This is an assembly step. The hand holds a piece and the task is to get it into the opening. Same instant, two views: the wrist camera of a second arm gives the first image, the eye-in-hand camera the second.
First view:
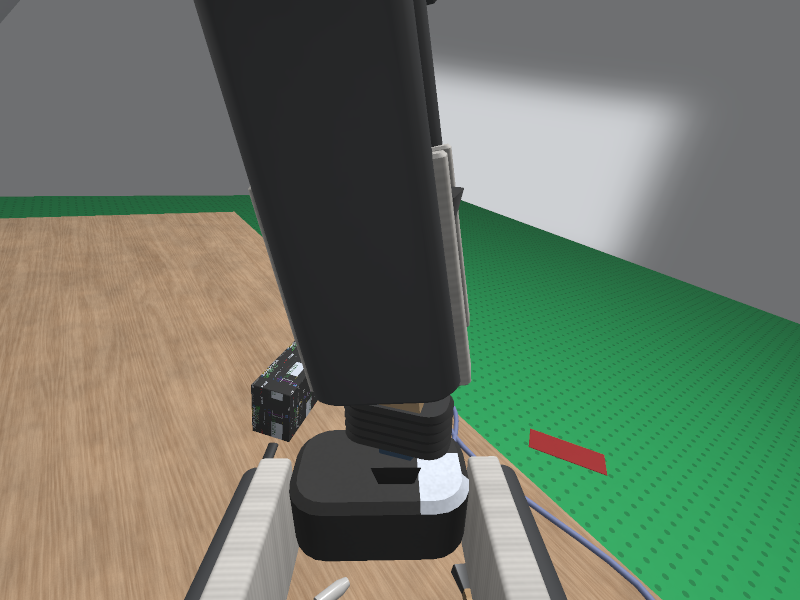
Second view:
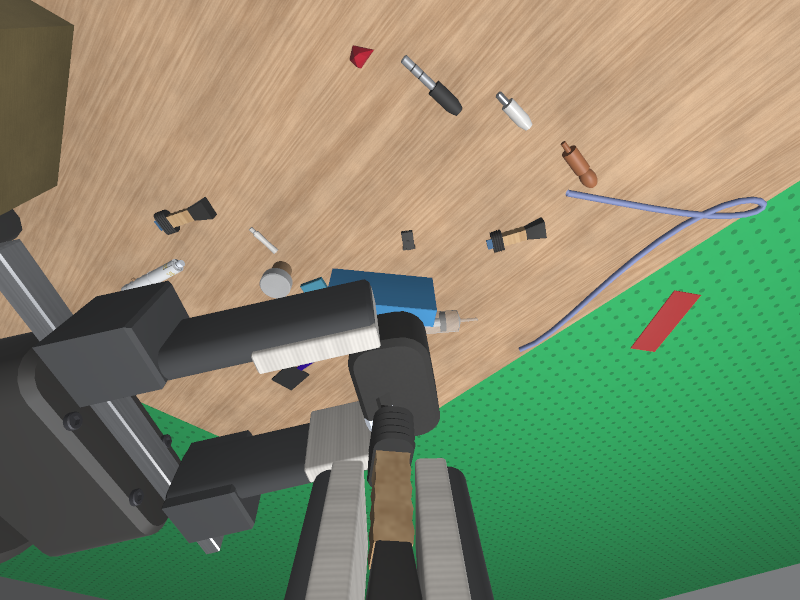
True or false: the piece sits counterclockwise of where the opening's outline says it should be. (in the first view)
False.
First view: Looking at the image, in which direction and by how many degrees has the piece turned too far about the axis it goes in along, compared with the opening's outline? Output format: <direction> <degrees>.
clockwise 19
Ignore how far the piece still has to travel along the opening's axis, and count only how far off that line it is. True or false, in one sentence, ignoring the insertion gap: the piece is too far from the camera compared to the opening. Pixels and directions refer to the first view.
True, it is too far from the camera.
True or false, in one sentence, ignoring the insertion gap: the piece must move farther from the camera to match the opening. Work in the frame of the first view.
False, it must not move farther from the camera.
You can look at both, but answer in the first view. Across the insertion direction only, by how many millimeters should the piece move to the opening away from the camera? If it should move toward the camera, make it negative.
-1.4 mm
